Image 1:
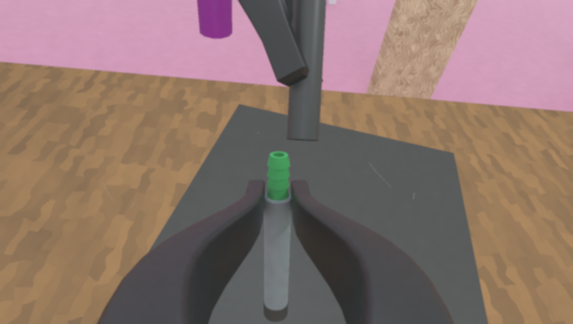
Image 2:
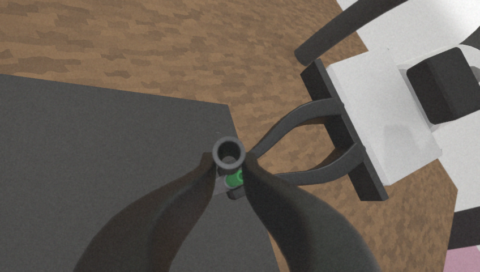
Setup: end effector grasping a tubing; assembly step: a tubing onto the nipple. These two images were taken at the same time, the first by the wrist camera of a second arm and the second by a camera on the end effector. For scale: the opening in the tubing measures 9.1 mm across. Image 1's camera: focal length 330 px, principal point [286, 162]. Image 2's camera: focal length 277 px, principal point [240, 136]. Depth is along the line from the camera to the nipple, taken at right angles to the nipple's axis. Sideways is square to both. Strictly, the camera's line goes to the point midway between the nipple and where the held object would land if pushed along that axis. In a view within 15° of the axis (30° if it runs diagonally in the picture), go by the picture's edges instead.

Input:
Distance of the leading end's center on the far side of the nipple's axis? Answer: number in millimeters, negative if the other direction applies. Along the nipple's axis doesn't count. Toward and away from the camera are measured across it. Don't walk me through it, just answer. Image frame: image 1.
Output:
6.5
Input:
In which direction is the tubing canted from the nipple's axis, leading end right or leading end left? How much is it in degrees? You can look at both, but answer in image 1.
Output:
1 deg left
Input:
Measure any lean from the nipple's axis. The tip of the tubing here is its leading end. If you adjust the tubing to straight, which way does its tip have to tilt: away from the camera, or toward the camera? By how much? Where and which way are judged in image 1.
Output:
Away from the camera, 20 degrees
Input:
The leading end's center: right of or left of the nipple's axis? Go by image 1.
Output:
Right
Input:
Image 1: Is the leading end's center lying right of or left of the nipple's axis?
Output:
Right
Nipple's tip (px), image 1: [278, 154]
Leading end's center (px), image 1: [302, 140]
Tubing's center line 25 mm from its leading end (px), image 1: [306, 75]
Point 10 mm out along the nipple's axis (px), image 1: [279, 129]
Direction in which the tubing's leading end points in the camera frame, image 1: [-0.05, 1.00, 0.04]
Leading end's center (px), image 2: [229, 164]
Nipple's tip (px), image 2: [242, 176]
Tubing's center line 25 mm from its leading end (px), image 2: [229, 159]
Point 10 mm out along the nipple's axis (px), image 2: [248, 173]
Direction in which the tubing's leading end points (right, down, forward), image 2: [-0.04, 0.18, 0.98]
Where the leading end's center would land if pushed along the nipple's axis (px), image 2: [226, 165]
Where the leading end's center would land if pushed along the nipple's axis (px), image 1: [302, 149]
